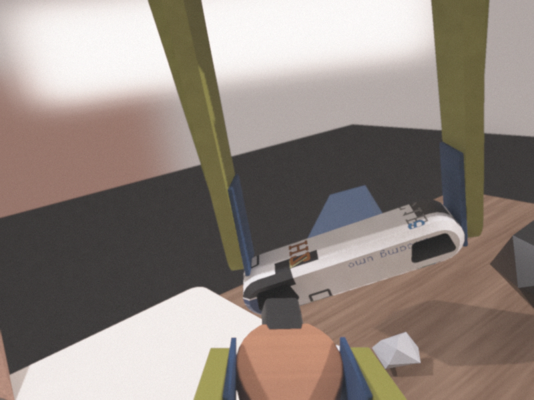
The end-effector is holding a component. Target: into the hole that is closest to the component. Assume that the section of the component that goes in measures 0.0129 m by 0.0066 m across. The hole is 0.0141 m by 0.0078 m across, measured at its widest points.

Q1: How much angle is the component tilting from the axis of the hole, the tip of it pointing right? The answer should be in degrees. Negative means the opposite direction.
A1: -1.8
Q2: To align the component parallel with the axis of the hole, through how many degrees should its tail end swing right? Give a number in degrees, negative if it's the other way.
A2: -1.8
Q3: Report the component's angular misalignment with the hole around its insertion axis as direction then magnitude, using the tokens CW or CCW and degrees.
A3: CW 22.2
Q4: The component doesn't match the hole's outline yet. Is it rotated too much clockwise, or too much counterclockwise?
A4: It's rotated too much clockwise.
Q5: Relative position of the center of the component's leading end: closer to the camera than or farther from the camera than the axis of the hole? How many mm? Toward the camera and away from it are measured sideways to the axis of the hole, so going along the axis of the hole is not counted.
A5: 0.7 mm farther
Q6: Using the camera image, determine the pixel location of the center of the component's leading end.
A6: (281, 306)
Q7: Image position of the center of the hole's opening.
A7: (276, 297)
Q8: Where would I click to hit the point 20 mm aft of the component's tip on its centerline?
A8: (286, 352)
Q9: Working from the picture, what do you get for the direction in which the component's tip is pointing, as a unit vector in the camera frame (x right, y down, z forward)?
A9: [-0.05, -0.45, 0.89]
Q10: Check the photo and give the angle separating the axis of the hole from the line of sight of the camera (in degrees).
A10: 39.5
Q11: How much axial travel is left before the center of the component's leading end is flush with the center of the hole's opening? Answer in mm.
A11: 3.7 mm
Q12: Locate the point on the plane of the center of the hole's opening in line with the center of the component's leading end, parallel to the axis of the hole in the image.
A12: (280, 298)
